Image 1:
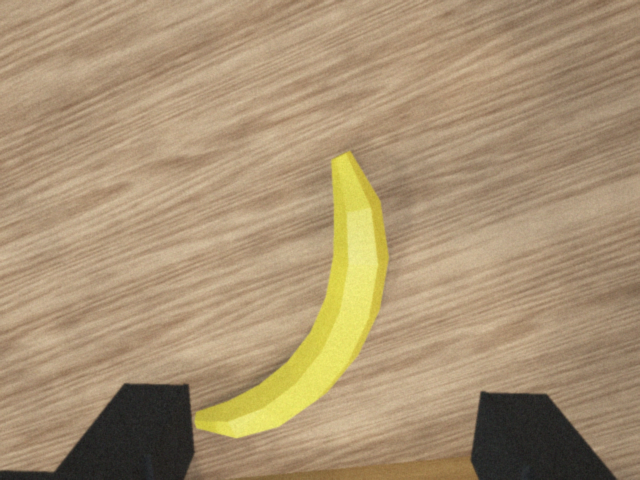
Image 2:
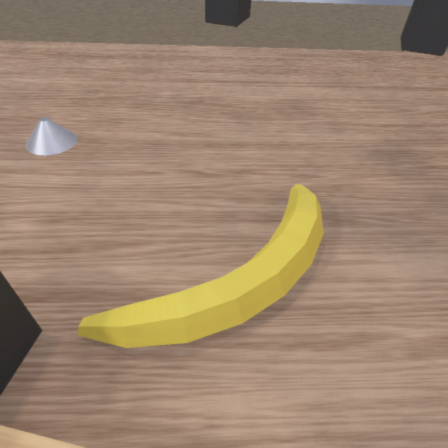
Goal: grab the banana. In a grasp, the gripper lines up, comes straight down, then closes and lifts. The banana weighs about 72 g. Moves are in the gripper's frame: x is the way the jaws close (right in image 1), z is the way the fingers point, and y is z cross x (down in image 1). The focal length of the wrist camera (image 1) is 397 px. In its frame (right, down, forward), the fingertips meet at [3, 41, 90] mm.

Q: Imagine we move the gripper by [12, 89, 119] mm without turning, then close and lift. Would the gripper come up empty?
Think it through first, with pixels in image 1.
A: Open fingertips: [291, 404] and [403, 407]
Their height above the table: 4 mm
Way in: a finger hits the banana at [287, 414].
Answer: Yes.
